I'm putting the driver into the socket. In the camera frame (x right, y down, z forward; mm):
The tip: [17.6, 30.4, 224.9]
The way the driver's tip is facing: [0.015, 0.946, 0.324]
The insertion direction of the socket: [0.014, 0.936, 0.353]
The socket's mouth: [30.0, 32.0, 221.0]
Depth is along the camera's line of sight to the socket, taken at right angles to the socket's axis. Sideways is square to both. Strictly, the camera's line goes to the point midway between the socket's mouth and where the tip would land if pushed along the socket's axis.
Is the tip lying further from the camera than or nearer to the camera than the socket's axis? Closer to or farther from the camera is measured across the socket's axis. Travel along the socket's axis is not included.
Further
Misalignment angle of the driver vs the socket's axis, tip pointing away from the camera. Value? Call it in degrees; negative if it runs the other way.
-2
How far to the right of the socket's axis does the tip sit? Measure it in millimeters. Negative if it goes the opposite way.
-12.7
